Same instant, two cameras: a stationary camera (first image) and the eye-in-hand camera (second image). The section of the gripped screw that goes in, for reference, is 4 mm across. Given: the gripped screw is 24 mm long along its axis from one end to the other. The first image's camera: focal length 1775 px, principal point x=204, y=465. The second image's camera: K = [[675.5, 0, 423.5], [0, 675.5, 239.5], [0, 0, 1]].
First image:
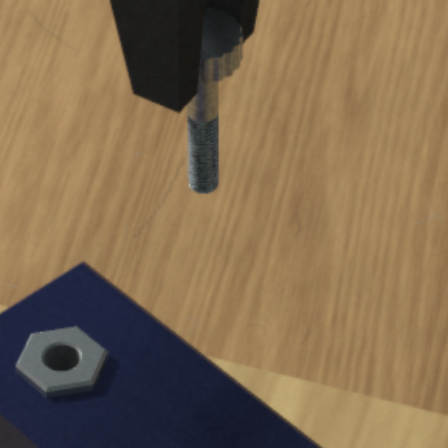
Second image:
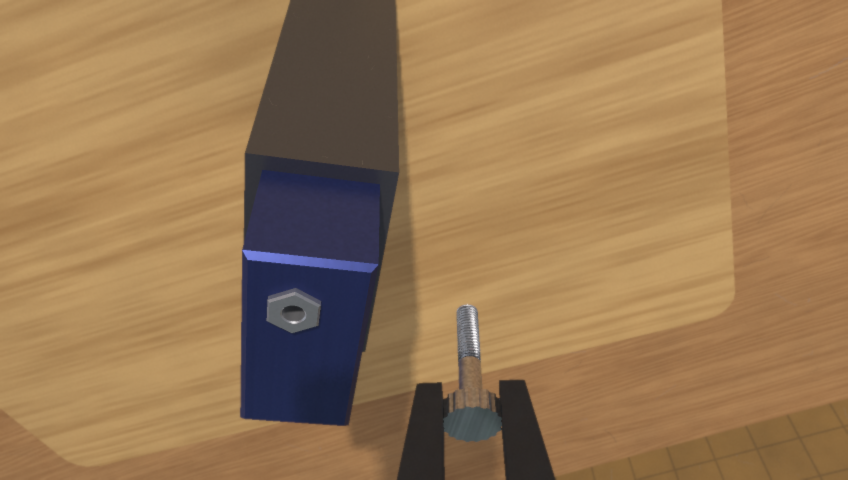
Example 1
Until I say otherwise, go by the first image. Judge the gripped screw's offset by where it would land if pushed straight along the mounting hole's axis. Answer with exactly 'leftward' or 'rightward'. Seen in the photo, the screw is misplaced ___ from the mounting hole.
rightward

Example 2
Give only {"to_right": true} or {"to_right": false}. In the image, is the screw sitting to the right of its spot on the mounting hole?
{"to_right": true}

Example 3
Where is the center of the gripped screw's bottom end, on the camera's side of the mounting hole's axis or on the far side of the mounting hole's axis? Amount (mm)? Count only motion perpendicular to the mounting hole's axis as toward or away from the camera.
27 mm to the far side

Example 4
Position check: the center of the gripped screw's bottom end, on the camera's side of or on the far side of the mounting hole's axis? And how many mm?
27 mm to the far side

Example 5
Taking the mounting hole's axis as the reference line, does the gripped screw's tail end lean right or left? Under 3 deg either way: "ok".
ok

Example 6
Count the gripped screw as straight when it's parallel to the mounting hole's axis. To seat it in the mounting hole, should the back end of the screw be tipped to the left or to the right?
right

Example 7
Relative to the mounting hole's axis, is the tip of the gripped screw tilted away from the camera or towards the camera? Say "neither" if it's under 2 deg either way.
away
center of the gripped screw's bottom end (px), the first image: x=203, y=184
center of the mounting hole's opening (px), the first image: x=61, y=356
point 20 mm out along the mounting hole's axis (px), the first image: x=55, y=233
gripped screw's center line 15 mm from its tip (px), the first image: x=202, y=94
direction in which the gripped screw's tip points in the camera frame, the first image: [0.01, 0.60, 0.80]
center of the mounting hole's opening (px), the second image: x=293, y=314
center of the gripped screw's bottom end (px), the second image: x=467, y=311
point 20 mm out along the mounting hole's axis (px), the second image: x=280, y=402
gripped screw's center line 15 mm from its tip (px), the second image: x=470, y=376
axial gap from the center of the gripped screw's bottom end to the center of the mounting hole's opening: 3 mm
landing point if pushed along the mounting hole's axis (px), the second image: x=465, y=299
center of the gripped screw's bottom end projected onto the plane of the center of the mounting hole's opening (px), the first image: x=203, y=201
